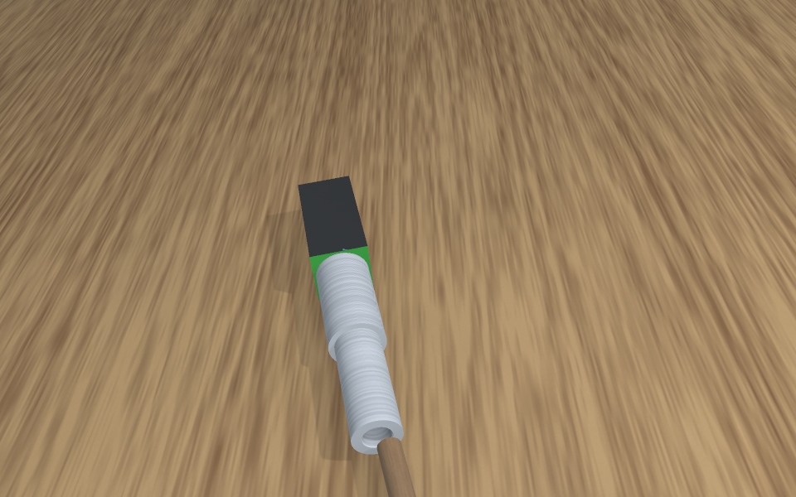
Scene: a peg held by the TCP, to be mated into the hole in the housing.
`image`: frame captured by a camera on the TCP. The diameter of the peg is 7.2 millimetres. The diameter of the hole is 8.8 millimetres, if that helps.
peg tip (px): (388, 445)
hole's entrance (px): (377, 437)
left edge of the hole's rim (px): (362, 441)
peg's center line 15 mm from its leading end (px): (400, 489)
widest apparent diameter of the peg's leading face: 25 px
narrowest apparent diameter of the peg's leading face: 16 px
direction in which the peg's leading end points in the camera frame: [-0.22, -0.58, 0.79]
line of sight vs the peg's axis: 52 degrees
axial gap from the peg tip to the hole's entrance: 2.9 mm
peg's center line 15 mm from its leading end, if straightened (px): (399, 490)
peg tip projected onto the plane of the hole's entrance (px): (387, 437)
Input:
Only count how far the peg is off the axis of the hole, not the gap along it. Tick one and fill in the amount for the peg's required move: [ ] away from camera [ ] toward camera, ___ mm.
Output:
Toward camera, 1.1 mm
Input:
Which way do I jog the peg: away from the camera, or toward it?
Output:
toward
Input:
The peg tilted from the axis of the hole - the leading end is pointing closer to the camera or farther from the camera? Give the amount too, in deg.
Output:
farther, 2 degrees
